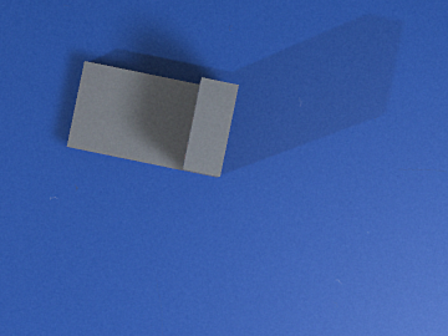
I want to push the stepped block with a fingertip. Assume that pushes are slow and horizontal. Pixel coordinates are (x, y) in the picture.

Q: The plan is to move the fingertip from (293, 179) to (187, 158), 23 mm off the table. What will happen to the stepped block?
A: It slides, and turns clockwise by about 30° (seen from above).
